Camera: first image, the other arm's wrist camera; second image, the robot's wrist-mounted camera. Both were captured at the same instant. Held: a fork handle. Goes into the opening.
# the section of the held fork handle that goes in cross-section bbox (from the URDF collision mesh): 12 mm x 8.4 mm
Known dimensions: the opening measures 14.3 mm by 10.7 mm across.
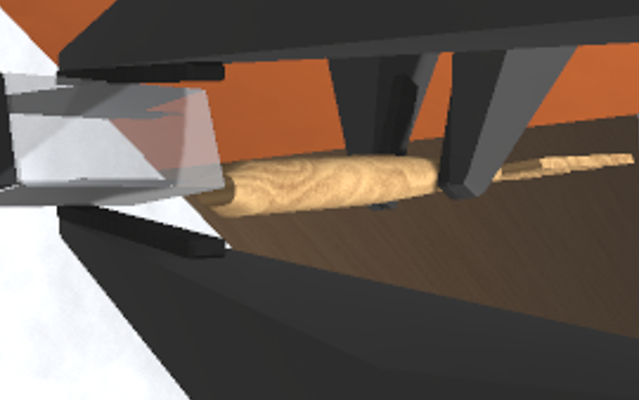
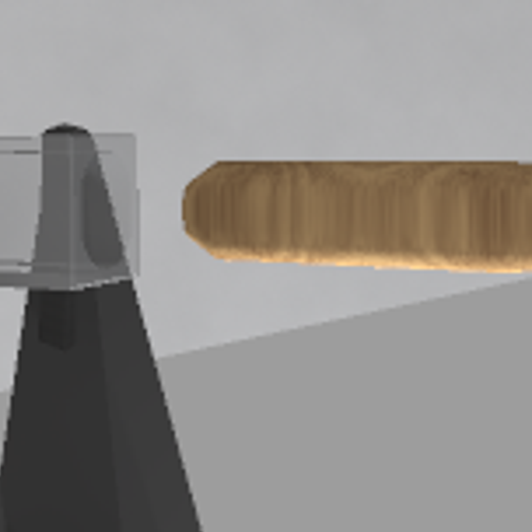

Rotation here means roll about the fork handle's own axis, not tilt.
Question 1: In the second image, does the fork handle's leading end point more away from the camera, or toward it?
away

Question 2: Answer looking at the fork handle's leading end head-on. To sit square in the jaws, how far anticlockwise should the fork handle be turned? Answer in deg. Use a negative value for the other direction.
0

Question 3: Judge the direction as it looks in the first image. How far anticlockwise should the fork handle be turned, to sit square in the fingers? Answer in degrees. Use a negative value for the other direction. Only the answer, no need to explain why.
0
